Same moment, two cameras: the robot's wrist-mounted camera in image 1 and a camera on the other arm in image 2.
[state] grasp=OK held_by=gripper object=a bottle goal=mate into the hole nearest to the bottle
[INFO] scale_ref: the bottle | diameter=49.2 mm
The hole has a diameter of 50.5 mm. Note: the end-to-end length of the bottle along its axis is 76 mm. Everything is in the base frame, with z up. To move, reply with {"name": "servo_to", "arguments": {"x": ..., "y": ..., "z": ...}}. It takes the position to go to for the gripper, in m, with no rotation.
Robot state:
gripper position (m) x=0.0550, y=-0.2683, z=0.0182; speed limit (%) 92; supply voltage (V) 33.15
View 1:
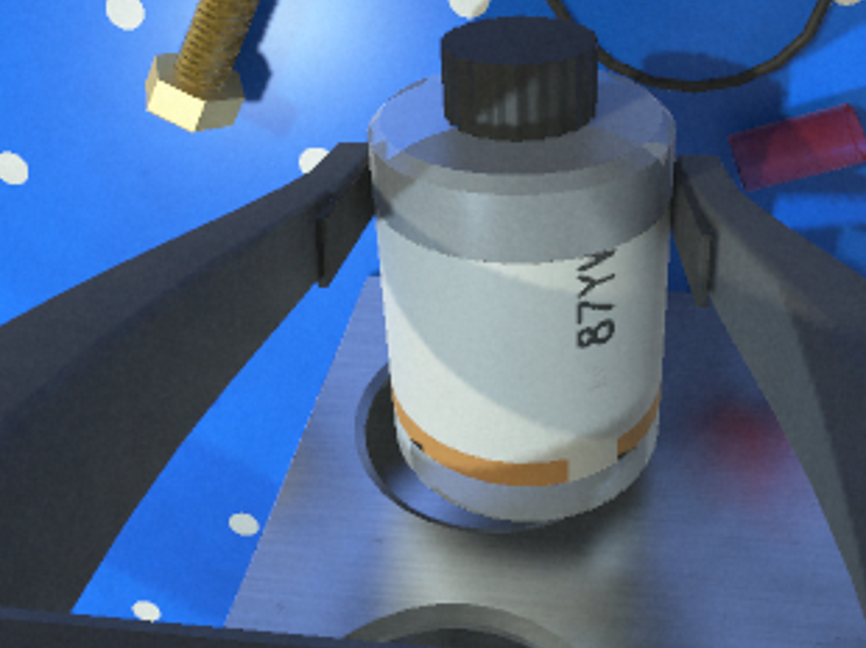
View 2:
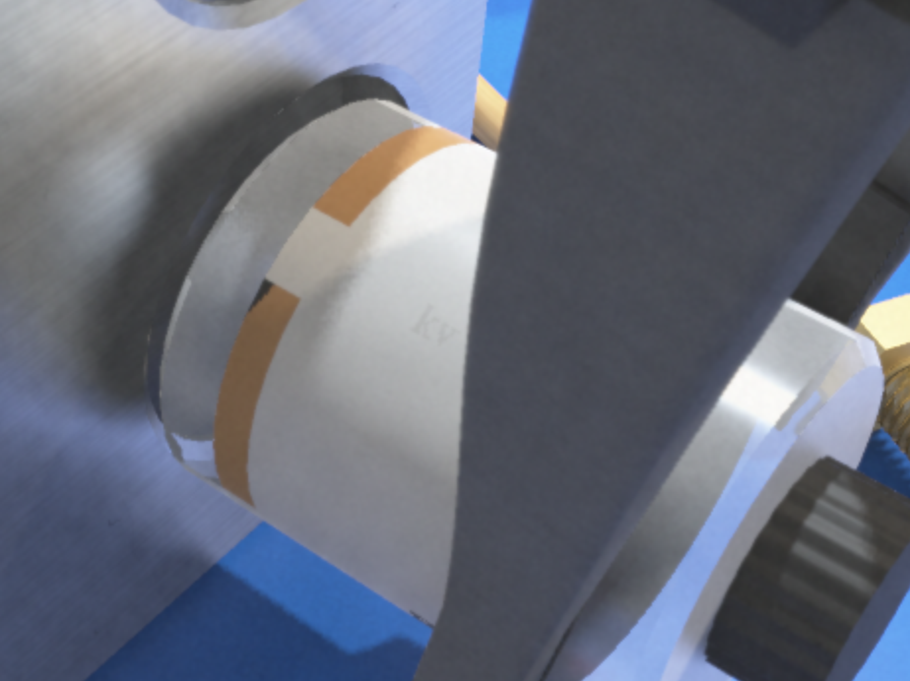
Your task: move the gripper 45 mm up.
{"name": "servo_to", "arguments": {"x": 0.0550, "y": -0.2683, "z": 0.0632}}
